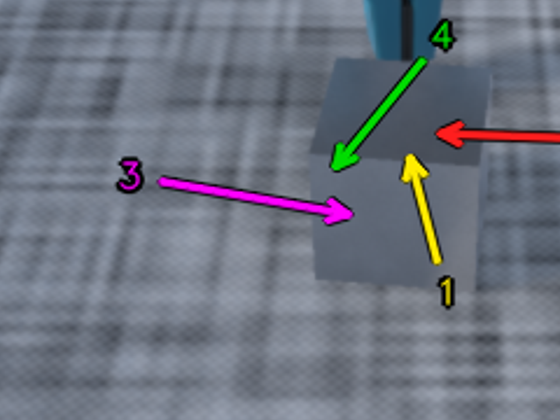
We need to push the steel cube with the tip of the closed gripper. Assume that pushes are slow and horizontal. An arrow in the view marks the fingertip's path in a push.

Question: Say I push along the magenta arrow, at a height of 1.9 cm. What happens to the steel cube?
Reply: It slides, and turns counterclockwise by about 30° (seen from above).
